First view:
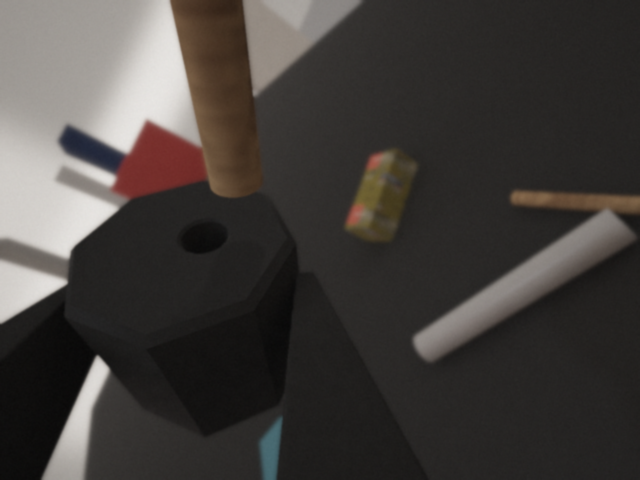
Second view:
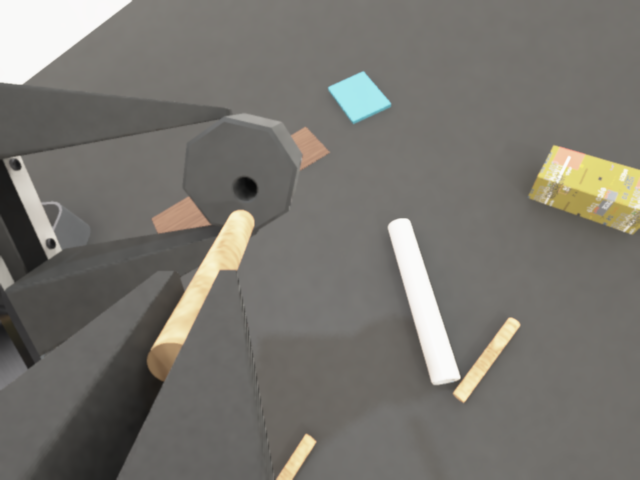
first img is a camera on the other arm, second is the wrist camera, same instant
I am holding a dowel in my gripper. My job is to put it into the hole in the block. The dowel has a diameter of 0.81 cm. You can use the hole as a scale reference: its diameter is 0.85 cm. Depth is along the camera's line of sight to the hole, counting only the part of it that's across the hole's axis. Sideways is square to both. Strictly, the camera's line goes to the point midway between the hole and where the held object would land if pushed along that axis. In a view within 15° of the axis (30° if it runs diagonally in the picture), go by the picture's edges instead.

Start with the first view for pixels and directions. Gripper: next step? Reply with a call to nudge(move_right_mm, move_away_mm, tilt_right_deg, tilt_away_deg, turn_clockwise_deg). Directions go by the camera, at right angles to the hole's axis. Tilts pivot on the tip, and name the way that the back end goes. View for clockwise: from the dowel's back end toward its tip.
nudge(-7.4, 3.5, -3, -2, 0)
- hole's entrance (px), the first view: (204, 235)
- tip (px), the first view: (236, 182)
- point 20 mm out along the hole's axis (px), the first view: (169, 131)
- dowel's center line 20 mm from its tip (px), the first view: (213, 41)
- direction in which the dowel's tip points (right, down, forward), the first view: [0.00, 0.75, 0.66]
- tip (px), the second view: (241, 222)
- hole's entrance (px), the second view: (245, 189)
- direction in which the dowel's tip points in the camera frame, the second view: [-0.03, -0.37, 0.93]
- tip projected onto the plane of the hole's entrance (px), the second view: (248, 212)
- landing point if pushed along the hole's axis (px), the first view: (249, 236)
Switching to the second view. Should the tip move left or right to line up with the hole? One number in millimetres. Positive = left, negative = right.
1
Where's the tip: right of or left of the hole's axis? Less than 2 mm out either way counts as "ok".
ok
